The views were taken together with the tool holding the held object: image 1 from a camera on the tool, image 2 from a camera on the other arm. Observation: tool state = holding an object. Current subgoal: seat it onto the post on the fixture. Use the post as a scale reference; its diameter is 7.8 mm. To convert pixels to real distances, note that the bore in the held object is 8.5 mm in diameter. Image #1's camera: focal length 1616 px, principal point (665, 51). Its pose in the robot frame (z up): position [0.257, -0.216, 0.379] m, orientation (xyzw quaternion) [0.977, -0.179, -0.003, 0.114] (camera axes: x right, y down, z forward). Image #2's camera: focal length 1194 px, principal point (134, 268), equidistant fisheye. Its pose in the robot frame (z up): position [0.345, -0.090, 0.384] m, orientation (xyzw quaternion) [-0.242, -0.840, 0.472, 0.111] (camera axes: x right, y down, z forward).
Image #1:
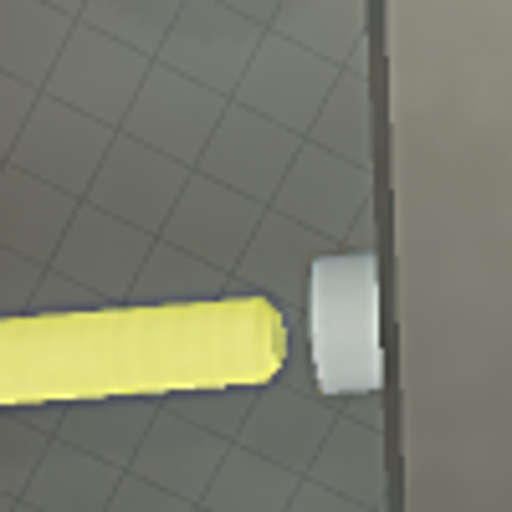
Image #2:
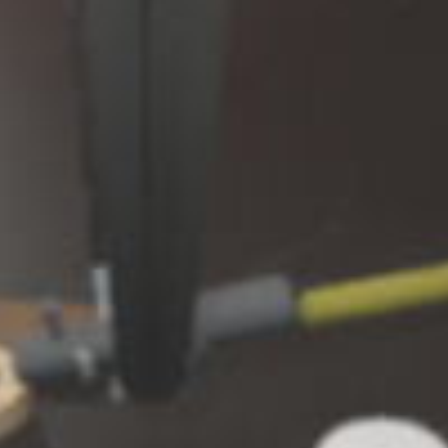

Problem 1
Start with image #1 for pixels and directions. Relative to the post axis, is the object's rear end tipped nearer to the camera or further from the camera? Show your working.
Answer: If it were straight, the object would be seen about 78° from end-on
It's seen about 82° from end-on
Its rear end leans 82 - 78 = 4° further from the camera, so its leading end points nearer to the camera
Final answer: further

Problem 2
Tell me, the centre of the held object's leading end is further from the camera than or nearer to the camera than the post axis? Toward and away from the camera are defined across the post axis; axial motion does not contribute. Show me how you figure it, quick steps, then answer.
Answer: Image #1: leading end at (319, 325), post at (277, 338)
Image #2: leading end at (286, 302), post at (302, 310)
Let g be the gap along the axis, d the offset away from image #1's camera, and s the offset downward in image #1
s ≈ -0.8 mm
In image #1 it looks 3.7 mm out along the axis: 0.97 g + 0.23 d = 3.7
In image #2 it looks -2.5 mm across the axis (down is positive): 0.53 d - 0.85 s = -2.5
Solving: g = 5.2 mm, d = -6.0 mm
Final answer: nearer
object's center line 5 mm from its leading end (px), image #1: (374, 321)
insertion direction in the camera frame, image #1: [-1.00, 0.08, -0.02]
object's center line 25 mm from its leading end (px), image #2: (174, 327)
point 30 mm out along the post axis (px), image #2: (173, 335)
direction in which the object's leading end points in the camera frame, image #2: [0.97, -0.21, 0.13]
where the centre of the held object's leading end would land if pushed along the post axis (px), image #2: (308, 297)
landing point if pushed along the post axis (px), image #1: (261, 330)

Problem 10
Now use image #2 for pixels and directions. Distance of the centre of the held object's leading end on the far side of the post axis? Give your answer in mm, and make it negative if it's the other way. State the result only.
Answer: -5.6

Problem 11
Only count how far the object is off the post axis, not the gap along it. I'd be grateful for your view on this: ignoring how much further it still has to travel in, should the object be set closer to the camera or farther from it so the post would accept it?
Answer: farther

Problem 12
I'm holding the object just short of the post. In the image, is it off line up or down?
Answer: up
